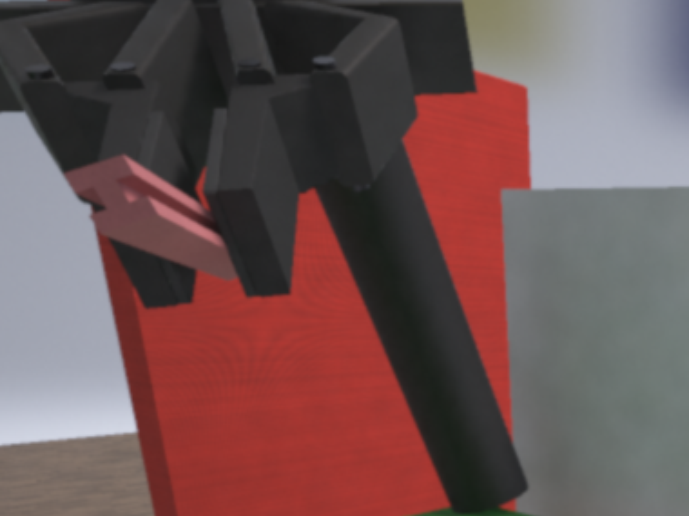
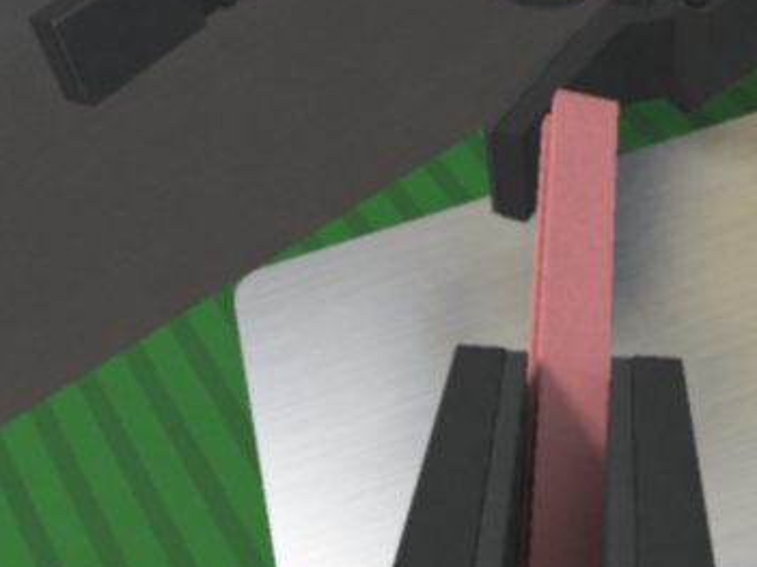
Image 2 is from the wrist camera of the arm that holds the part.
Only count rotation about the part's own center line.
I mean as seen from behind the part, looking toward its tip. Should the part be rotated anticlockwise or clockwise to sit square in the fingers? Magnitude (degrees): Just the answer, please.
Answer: anticlockwise, 14 degrees
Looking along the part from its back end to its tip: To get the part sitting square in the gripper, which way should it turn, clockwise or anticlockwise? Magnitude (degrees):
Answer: anticlockwise, 14 degrees
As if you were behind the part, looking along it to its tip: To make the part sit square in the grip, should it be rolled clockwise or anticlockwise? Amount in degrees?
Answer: anticlockwise, 14 degrees
